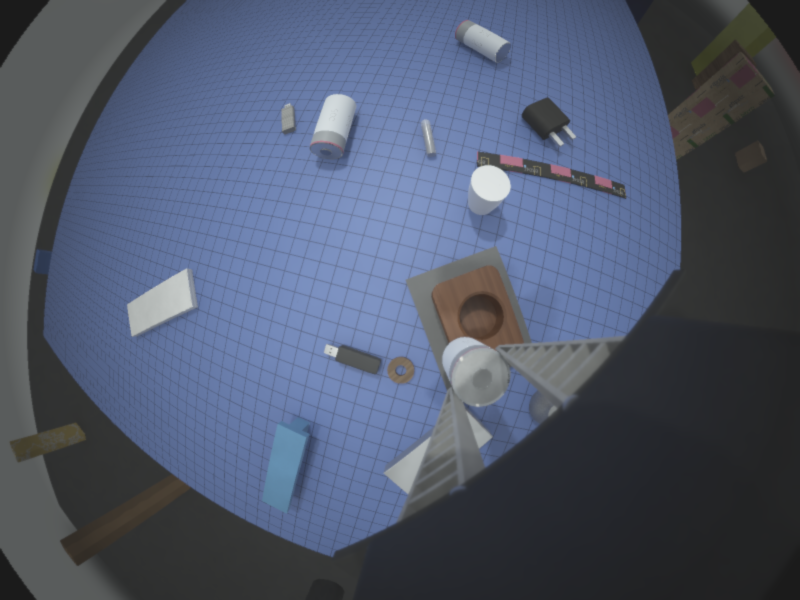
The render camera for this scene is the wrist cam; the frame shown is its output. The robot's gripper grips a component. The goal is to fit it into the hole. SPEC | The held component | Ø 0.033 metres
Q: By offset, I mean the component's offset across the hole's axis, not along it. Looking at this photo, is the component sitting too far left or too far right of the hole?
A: It's sitting too far left.
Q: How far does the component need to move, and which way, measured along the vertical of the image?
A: 31.3 mm toward the top
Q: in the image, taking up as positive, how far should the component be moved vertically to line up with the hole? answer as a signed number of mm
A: +31.3 mm
